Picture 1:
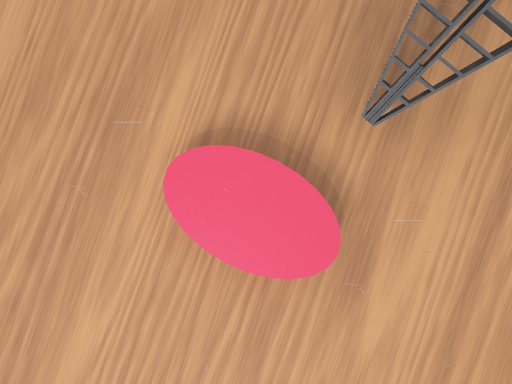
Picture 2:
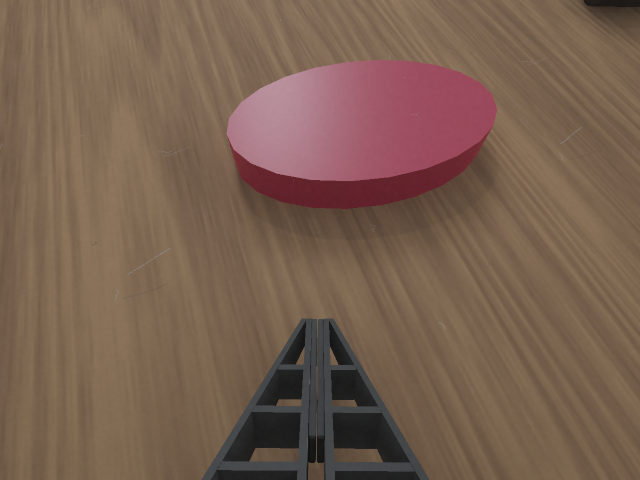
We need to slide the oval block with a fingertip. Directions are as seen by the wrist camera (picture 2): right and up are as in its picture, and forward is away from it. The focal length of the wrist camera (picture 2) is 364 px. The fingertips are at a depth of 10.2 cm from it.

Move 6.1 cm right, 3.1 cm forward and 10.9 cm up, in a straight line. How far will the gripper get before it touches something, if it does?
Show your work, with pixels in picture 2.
Path of the gripper's tip: (317, 329) to (484, 10)
Height above the table: 1.2 cm to 3.8 cm
Nothing is in the way.
Answer: All the way
